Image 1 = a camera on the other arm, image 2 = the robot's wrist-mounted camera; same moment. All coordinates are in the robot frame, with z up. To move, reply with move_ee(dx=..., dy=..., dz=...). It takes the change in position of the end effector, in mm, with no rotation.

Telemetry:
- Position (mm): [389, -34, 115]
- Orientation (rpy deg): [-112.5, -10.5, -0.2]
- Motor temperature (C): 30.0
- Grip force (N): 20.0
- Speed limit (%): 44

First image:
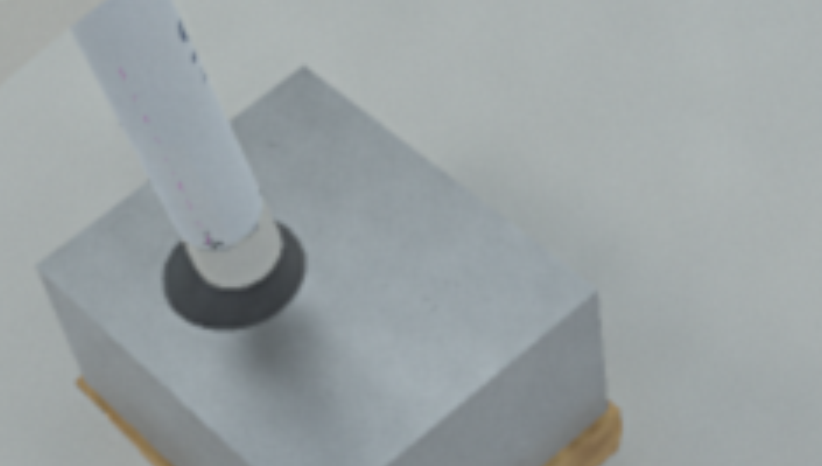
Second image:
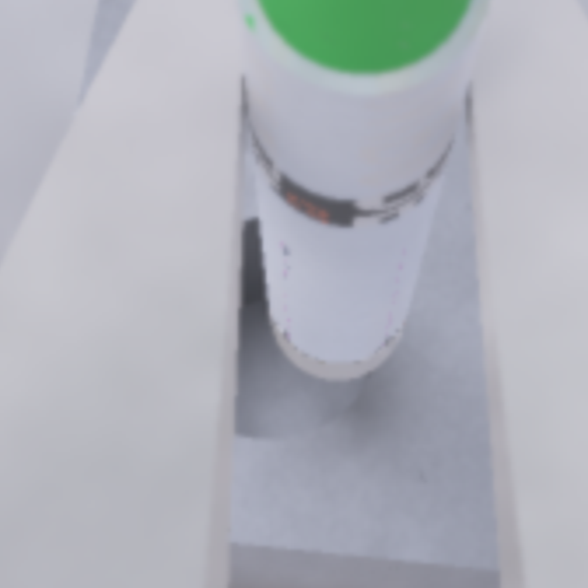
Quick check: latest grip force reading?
20.0 N

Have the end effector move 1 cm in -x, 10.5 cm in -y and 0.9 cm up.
move_ee(dx=-10, dy=-105, dz=9)
